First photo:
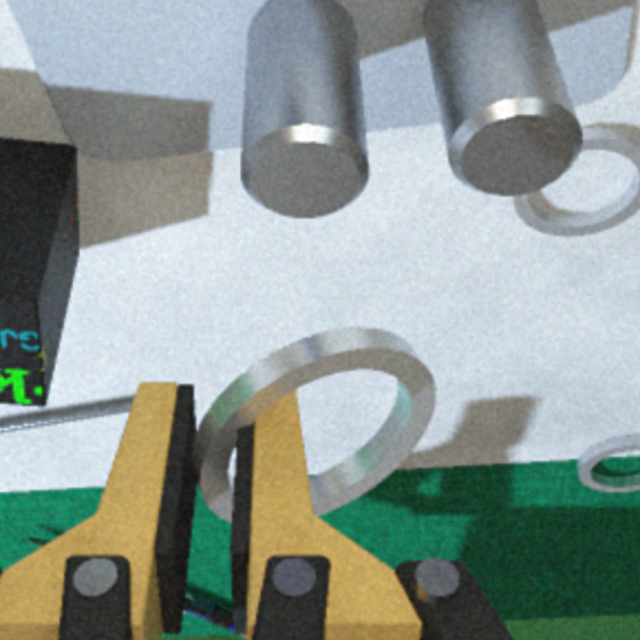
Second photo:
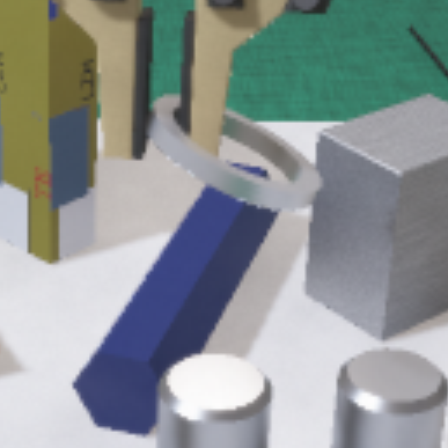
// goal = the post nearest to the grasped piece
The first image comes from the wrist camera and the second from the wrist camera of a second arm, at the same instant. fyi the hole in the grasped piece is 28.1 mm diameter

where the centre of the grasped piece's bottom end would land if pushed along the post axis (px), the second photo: [217, 375]
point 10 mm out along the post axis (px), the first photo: [305, 221]
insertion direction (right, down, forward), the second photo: [-0.07, 0.86, 0.50]

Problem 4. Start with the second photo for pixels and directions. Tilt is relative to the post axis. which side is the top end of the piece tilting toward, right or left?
right

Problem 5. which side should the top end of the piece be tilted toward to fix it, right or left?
left
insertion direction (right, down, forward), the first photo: [0.00, -0.70, 0.72]

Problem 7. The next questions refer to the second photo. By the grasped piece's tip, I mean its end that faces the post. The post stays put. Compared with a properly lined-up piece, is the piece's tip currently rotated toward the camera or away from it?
The tip is rotated 6.8° toward the camera.

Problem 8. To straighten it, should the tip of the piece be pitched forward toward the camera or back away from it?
The tip should be pitched back away from the camera.

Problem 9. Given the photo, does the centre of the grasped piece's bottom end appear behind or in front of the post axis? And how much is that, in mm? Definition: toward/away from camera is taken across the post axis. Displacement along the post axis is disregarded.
behind, 2.0 mm

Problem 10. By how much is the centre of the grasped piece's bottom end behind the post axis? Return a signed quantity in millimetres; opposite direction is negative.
2.0
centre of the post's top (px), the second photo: [216, 380]
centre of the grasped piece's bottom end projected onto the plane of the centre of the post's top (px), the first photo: [305, 173]
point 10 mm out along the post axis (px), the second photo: [218, 341]
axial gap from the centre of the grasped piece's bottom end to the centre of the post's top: 50.7 mm
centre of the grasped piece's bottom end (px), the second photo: [229, 161]
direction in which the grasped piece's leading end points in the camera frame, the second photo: [-0.44, 0.83, 0.35]
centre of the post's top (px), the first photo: [305, 181]
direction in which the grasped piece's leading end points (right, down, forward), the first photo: [-0.38, -0.56, 0.74]
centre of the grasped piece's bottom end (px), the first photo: [310, 419]

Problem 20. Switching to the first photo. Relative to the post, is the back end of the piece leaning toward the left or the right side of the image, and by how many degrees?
Toward the right side, 22.5 degrees

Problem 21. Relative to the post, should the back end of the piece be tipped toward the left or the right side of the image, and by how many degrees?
Toward the left side, 22.5 degrees
